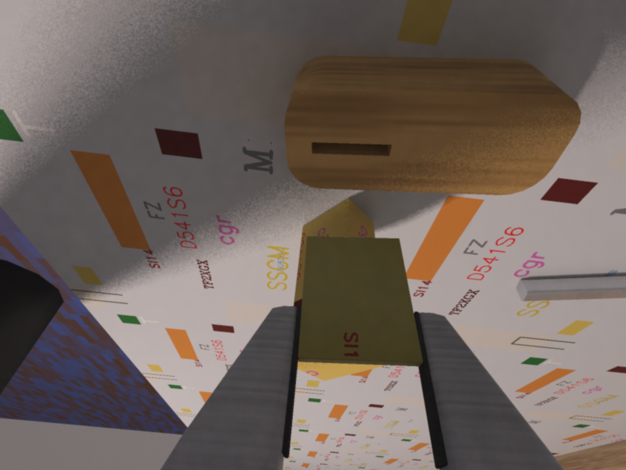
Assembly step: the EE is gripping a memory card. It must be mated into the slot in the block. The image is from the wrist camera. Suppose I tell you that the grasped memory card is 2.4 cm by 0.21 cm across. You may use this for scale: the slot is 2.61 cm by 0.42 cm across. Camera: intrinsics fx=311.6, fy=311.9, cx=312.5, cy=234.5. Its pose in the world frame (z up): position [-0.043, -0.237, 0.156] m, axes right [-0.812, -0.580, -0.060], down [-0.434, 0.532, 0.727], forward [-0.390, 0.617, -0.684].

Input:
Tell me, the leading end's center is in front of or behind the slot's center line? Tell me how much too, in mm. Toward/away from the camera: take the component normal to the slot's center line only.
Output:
Behind, 4.6 mm

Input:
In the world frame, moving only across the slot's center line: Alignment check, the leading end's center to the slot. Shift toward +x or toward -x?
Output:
+x

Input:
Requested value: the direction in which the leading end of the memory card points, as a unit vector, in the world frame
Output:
[0.02, 0.00, -1.00]

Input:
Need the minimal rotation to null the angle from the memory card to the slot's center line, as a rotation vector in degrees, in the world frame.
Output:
[0, 1, 0]

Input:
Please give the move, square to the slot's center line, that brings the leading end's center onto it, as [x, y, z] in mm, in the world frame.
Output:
[2.7, -3.8, 0.0]

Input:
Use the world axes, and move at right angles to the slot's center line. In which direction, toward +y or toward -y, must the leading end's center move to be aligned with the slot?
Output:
-y

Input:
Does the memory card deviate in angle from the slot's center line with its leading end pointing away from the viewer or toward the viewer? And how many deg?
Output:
Toward, 1°

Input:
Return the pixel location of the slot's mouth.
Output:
(351, 149)

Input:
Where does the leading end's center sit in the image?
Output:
(352, 239)

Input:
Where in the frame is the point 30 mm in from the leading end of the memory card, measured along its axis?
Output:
(358, 352)

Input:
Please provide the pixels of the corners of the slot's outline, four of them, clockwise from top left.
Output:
(311, 142), (391, 144), (389, 156), (311, 153)

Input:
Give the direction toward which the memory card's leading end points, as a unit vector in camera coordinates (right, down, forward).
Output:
[0.04, -0.74, 0.67]

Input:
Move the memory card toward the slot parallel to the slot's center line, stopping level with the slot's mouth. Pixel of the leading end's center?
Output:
(349, 161)

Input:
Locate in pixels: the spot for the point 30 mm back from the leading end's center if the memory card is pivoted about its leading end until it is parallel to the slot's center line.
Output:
(356, 351)
